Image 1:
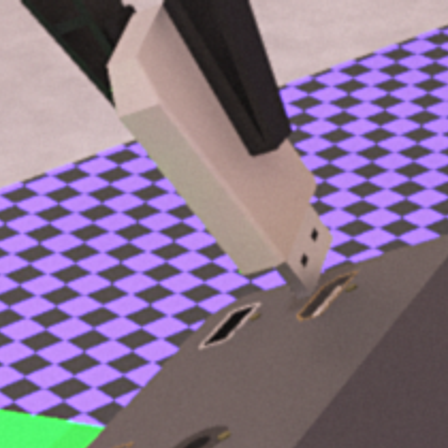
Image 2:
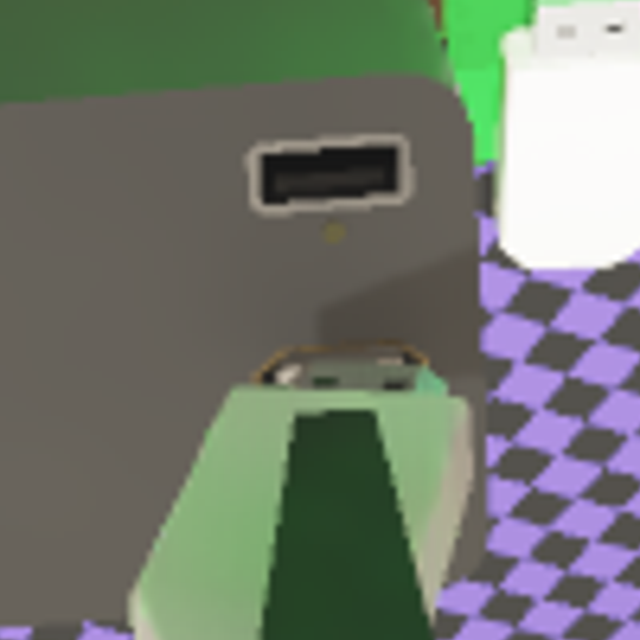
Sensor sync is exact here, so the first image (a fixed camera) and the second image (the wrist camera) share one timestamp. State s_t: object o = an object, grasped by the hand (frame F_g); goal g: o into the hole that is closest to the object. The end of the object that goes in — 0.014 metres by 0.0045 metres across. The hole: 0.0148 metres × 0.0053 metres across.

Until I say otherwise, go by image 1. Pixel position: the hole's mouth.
(324, 297)
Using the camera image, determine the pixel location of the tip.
(312, 270)
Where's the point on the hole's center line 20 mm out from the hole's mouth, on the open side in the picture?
(264, 186)
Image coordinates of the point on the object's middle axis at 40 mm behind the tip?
(165, 75)
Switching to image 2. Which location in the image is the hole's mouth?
(342, 375)
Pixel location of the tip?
(369, 384)
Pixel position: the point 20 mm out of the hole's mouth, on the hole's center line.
(362, 482)
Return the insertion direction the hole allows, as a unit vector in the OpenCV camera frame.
[-0.03, -0.35, 0.94]
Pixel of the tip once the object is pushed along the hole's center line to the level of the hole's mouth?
(365, 363)
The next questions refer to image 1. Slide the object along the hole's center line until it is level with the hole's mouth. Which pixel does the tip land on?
(325, 292)
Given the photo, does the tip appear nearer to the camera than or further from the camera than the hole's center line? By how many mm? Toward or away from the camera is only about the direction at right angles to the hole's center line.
further, 2.3 mm
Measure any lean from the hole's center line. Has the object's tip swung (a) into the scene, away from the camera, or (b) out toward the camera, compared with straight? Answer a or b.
a
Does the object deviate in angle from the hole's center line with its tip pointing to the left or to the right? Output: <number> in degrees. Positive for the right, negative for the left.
8
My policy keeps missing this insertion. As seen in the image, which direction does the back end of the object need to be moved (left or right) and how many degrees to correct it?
Right, 8 degrees
